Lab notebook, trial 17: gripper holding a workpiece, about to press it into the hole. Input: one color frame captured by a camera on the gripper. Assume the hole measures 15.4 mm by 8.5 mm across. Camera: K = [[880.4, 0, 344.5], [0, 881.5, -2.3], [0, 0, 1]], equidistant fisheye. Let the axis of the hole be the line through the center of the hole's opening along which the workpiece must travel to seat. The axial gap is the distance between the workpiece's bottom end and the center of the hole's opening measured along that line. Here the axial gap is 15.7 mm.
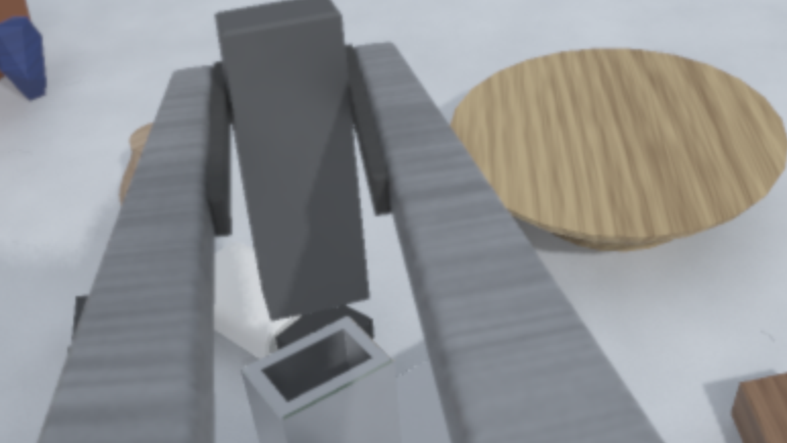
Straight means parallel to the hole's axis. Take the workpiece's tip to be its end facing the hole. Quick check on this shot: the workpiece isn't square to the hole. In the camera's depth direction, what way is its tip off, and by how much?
Toward the camera, 2°
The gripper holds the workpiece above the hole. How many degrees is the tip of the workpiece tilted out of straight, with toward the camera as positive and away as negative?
+2°
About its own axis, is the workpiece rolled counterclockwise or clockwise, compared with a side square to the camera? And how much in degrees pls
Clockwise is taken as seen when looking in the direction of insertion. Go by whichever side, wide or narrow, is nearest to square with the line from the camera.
8° counterclockwise
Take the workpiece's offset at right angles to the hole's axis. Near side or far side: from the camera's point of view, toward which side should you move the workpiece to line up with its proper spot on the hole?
Far side
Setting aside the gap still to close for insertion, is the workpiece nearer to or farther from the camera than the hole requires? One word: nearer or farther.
nearer
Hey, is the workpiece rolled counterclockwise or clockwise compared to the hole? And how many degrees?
18° clockwise
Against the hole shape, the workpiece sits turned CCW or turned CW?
CW
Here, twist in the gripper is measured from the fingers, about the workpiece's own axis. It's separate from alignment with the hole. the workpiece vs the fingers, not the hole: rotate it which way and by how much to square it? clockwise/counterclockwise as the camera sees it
clockwise, 8°
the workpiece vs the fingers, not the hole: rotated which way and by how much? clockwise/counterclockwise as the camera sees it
counterclockwise, 8°
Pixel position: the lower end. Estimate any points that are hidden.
(315, 296)
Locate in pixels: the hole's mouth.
(316, 364)
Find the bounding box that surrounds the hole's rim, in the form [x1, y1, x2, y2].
[260, 328, 372, 402]
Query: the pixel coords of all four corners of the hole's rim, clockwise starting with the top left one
(260, 369), (343, 328), (372, 357), (287, 402)
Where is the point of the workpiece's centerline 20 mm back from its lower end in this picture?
(298, 181)
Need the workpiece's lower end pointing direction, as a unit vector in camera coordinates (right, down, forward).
[0.09, 0.93, 0.36]
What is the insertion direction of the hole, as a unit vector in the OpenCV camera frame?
[0.09, 0.91, 0.40]
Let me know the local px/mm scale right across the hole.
6.5
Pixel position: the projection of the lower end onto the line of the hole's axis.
(304, 291)
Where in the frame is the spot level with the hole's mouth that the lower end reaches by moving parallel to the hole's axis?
(326, 369)
